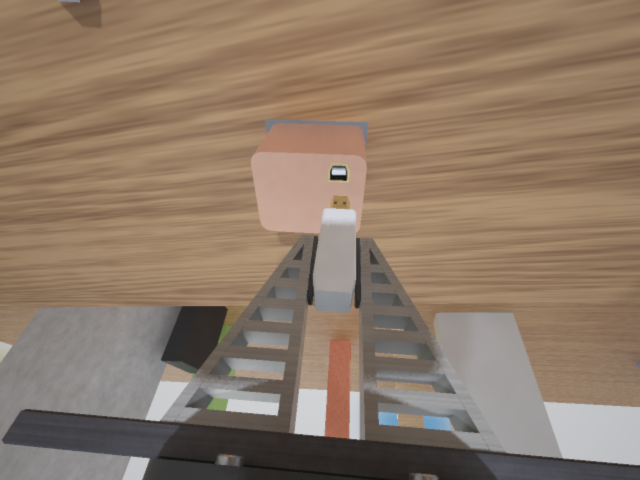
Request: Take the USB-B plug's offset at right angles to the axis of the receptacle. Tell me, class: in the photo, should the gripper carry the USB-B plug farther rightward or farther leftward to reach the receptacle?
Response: It should carry it farther leftward.

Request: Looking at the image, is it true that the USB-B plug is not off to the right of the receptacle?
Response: No

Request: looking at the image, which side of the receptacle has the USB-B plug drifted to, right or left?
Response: right
